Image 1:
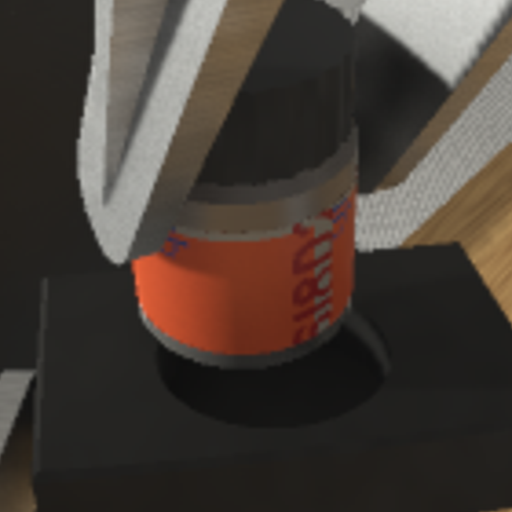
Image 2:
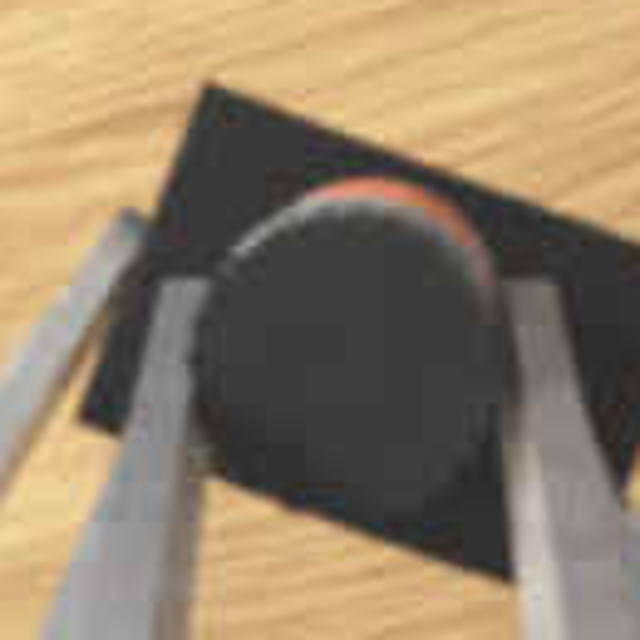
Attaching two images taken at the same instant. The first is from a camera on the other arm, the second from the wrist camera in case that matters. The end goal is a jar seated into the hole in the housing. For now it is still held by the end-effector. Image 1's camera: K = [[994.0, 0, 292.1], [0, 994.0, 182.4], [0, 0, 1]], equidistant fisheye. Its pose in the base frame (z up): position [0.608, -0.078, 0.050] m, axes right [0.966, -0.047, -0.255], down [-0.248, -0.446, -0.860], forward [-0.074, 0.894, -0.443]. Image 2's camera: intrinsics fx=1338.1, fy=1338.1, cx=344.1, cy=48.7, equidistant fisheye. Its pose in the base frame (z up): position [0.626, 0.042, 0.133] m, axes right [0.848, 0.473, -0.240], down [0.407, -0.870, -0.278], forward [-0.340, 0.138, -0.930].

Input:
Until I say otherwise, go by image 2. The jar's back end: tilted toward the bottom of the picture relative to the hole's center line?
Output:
Yes

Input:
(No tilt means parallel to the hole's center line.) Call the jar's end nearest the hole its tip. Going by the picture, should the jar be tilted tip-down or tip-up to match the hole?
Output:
tip-down

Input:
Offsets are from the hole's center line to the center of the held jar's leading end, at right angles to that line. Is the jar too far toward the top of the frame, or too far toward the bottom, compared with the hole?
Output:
Too far toward the top
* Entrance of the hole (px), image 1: (273, 352)
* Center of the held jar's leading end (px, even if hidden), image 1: (245, 302)
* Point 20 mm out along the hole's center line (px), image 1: (272, 225)
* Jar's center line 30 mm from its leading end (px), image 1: (238, 121)
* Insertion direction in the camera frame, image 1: [-0.01, 0.89, 0.45]
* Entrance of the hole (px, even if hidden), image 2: (373, 364)
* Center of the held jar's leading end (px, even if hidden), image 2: (374, 302)
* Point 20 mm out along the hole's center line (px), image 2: (375, 378)
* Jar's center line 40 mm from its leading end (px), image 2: (341, 368)
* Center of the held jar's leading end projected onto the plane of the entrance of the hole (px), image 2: (373, 302)
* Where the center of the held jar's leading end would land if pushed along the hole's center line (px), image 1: (246, 324)
